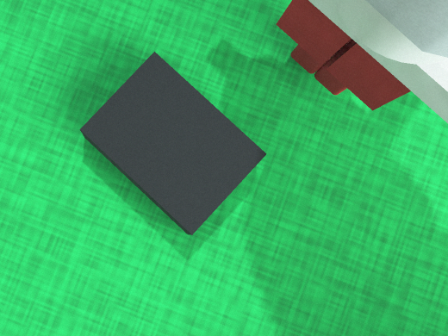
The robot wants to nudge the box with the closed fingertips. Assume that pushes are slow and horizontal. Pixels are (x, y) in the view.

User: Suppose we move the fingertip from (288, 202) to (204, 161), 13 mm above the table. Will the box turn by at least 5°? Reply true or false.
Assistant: false

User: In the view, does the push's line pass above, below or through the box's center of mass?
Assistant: Through it

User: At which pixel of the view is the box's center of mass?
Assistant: (171, 145)

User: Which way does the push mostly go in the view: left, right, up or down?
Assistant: left
